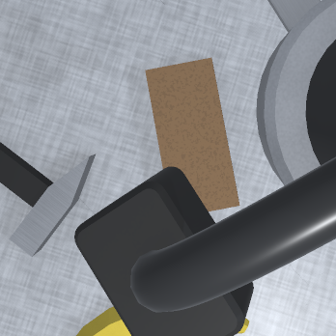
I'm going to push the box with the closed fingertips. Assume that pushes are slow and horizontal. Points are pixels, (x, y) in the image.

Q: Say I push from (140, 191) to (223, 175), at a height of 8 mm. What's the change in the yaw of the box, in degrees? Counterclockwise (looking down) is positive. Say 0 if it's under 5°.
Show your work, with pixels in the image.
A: In the image, it goes mostly right.
The center of mass is at (192, 136).
The push's line passes below the center of mass.
Pushing right, below the center of mass, turns it counterclockwise.
Answer: 41
